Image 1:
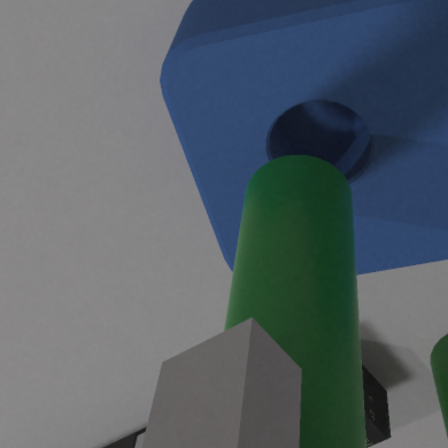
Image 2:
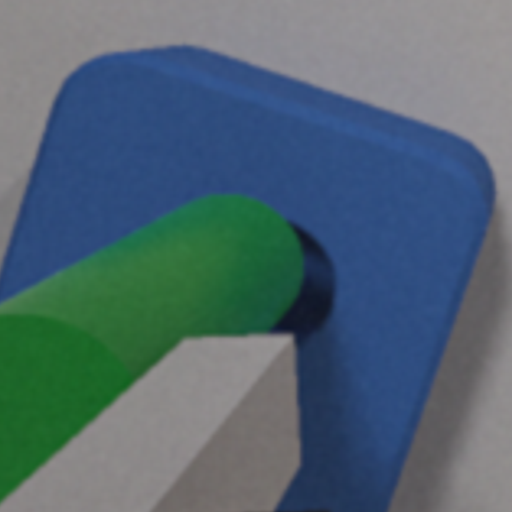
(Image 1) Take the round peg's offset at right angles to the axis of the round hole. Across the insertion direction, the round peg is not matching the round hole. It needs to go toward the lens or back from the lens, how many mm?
Toward the lens, 4.2 mm.
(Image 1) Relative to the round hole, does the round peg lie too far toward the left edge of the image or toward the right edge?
It lies too far toward the left edge.
